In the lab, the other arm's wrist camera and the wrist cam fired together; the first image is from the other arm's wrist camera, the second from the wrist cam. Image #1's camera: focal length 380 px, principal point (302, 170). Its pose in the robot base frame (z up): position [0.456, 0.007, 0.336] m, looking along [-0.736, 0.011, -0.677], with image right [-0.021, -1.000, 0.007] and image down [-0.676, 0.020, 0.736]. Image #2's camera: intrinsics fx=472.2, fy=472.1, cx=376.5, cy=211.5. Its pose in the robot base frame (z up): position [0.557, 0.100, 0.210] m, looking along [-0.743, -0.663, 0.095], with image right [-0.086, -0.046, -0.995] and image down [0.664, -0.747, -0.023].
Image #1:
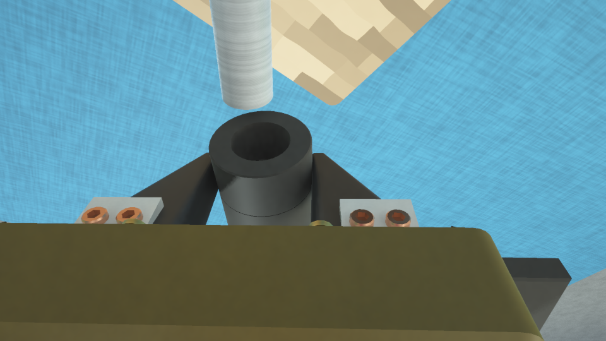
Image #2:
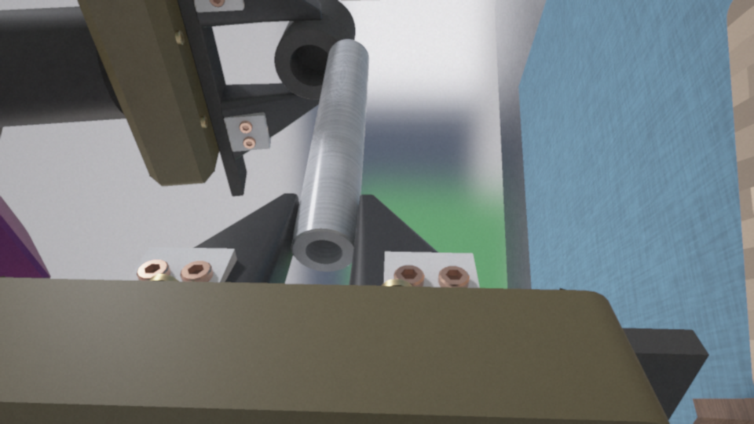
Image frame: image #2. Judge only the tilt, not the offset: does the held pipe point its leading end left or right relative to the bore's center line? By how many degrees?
left, 2 degrees

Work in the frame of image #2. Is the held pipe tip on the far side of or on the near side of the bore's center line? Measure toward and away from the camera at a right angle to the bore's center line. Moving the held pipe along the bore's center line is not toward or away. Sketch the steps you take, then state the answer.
Image #2: leading end at (349, 59), bore at (311, 66)
Image #1: leading end at (247, 95), bore at (260, 140)
Let g be the gap along the axis, d the offset away from image #2's camera, and s the offset to the right in image #2
s ≈ 13.2 mm
In image #2 it looks -7.4 mm out along the axis: 0.44 g + 0.89 d - 0.07 s = -7.4
In image #1 it looks 14.3 mm out along the axis: 0.77 g - 0.31 d + 0.56 s = 14.3
Solving: g = 5.0 mm, d = -9.8 mm
Answer: near side

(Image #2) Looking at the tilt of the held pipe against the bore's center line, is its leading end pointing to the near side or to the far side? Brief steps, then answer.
If it were straight, the held pipe would be seen about 24° from end-on
It's seen about 27° from end-on
Its tail end leans 27 - 24 = 3° to the far side, so its leading end points to the near side
Answer: near side
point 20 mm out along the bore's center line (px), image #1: (252, 79)
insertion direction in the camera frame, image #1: [0.02, 0.71, 0.70]
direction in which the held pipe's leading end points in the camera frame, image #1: [-0.04, 0.72, 0.69]
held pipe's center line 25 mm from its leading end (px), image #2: (344, 93)
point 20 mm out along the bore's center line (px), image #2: (303, 89)
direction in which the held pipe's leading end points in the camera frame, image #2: [0.02, -0.71, 0.71]
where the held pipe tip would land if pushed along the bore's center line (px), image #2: (350, 53)
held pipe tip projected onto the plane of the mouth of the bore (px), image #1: (249, 108)

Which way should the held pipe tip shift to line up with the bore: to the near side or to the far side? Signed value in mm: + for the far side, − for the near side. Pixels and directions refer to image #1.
-16.3

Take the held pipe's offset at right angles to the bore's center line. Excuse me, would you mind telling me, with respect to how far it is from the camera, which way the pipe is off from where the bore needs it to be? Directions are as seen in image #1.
Too far from the camera
